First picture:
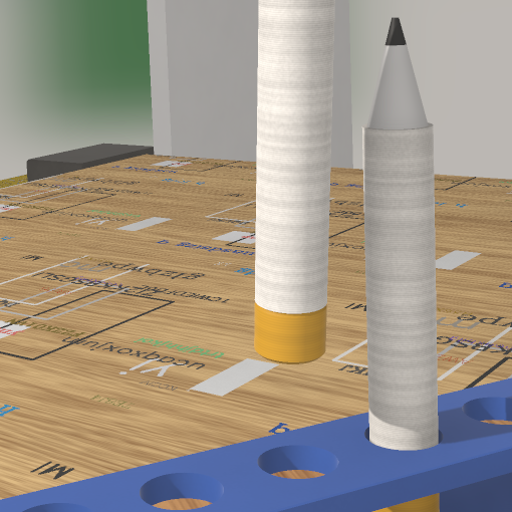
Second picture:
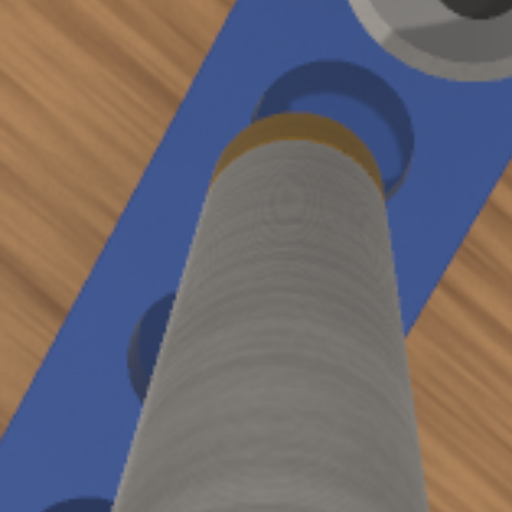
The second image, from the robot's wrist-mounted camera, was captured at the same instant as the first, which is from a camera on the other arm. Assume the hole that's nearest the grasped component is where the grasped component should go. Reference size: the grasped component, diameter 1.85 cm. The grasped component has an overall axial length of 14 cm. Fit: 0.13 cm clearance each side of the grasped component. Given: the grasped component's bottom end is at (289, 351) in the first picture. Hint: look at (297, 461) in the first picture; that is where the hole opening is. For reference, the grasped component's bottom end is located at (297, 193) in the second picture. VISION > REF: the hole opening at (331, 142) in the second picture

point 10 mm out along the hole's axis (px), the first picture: (296, 424)
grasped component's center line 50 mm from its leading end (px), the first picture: (293, 164)
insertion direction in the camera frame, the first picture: [0.05, 0.99, 0.12]
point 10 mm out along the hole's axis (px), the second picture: (324, 157)
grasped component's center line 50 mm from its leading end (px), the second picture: (284, 367)
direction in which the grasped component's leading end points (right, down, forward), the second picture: [-0.10, -0.26, 0.96]
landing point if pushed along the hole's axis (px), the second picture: (321, 142)
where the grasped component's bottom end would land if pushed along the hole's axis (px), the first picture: (293, 460)

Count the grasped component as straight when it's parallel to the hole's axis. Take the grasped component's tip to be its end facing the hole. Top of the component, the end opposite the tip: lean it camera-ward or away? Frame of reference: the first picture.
Away

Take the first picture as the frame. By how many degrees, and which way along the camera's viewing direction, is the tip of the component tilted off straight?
5° away from the camera

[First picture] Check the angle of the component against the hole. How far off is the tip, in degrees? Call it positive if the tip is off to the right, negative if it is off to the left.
-3°

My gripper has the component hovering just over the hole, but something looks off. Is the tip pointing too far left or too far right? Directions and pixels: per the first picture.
Too far left.

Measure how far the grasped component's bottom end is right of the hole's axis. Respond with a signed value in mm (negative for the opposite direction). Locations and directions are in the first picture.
-1.2

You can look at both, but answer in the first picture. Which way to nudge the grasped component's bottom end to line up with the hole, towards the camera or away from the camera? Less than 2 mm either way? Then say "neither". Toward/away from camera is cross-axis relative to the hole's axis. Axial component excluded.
neither

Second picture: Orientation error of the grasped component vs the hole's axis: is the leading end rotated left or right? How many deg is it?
left, 5°
